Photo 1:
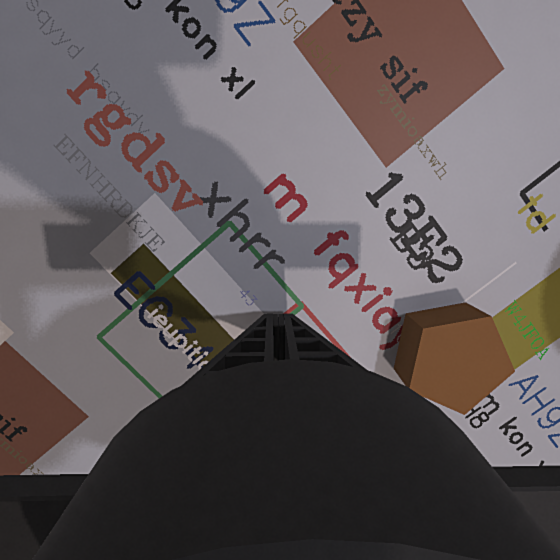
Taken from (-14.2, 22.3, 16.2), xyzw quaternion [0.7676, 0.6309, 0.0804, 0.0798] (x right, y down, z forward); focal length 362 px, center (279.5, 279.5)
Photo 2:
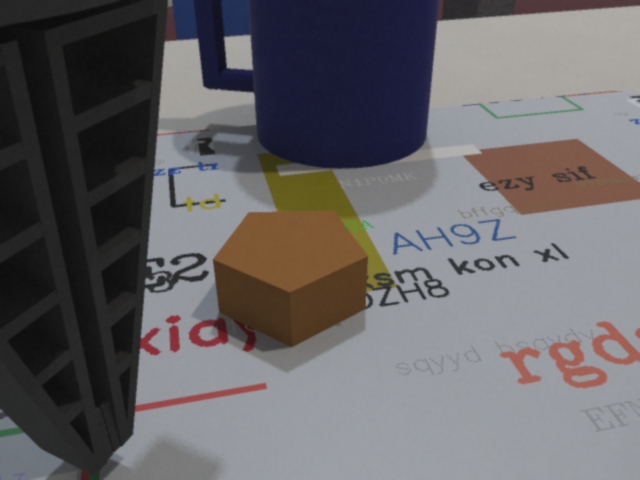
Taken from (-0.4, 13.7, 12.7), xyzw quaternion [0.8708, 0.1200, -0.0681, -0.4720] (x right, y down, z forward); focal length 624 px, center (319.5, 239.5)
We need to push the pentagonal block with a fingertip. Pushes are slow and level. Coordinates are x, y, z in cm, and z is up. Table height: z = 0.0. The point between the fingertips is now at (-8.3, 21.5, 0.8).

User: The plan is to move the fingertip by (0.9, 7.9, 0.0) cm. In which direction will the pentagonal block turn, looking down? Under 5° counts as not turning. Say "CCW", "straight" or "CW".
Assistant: CW
